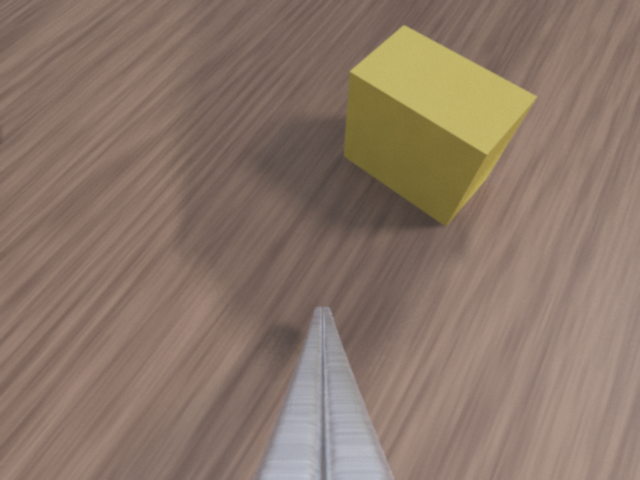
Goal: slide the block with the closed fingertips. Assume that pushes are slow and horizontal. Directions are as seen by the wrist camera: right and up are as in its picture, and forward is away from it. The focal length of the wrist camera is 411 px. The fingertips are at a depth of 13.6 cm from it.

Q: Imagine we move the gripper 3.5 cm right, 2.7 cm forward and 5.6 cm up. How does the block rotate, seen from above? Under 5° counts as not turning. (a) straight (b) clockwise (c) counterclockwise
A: a

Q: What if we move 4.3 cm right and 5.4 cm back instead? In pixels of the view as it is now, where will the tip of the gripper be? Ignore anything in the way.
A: (538, 364)

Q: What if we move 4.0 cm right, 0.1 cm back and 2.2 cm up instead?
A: (445, 249)

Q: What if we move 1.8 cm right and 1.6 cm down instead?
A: (377, 364)
